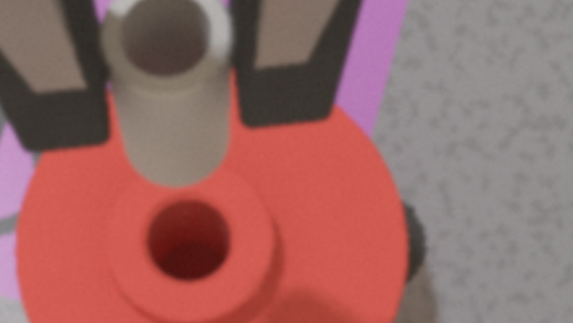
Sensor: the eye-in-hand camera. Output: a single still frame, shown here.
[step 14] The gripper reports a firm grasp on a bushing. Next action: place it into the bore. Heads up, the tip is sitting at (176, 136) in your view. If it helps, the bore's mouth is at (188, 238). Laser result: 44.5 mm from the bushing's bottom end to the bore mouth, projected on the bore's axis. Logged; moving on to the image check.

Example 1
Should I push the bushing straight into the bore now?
Yes. It's lined up and straight, so push it straight in.
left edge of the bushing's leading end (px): (123, 137)
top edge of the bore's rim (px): (188, 197)
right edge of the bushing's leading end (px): (229, 135)
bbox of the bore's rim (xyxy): [146, 197, 231, 280]
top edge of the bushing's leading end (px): (176, 86)
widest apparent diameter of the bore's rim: 86 px
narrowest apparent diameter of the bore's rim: 83 px
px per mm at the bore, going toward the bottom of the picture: 6.5
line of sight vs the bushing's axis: 20°
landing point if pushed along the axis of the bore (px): (187, 240)
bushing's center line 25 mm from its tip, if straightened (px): (165, 36)
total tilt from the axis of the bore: 0°
